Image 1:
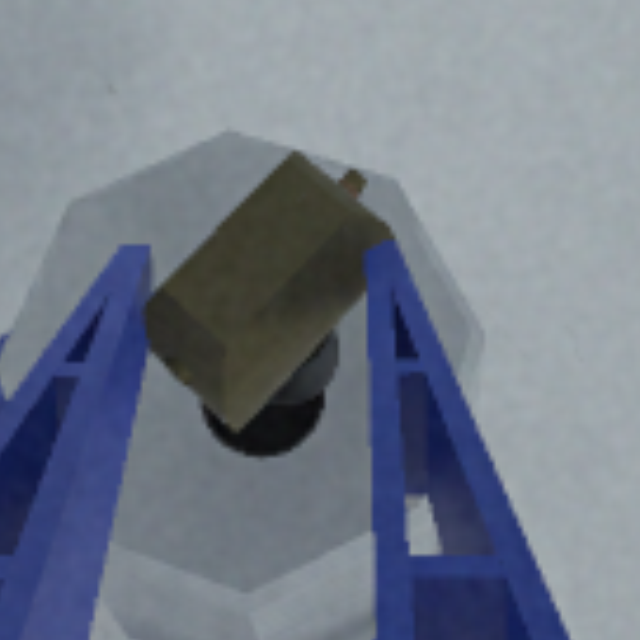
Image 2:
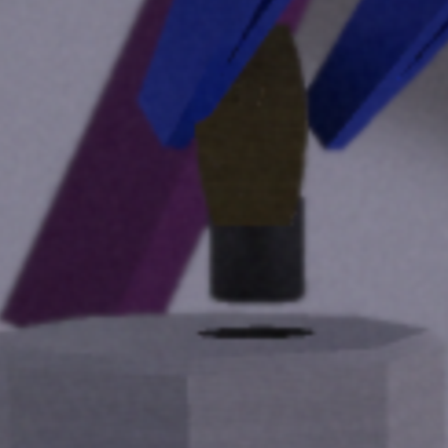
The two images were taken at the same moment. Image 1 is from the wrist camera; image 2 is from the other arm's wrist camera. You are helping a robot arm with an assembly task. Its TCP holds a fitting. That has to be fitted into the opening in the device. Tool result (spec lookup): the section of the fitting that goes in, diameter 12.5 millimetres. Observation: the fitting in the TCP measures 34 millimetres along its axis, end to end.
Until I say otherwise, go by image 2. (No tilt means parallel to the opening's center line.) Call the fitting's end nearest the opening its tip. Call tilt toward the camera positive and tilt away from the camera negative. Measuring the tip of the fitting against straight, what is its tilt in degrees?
-2.8°
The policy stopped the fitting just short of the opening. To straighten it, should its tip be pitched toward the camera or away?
Its tip should be pitched toward the camera.
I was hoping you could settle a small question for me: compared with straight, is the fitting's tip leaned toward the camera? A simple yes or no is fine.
No
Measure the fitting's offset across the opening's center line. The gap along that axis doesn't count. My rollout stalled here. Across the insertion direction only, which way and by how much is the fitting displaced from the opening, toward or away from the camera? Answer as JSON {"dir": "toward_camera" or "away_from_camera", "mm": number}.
{"dir": "away_from_camera", "mm": 4.7}
